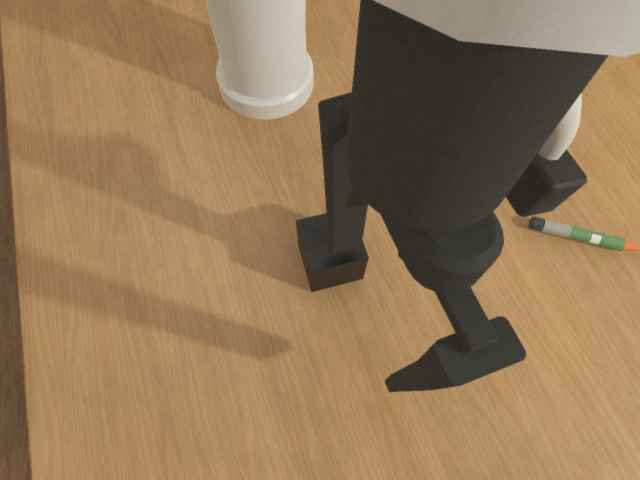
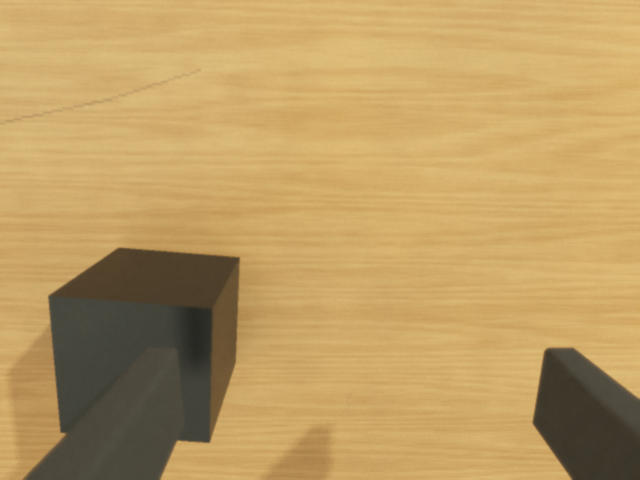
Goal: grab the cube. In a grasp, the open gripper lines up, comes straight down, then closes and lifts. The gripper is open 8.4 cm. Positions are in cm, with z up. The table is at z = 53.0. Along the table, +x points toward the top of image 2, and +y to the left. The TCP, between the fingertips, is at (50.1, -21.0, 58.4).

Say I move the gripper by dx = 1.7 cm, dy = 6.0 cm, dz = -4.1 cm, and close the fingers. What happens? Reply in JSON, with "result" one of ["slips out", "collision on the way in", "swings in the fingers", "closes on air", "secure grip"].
{"result": "secure grip"}
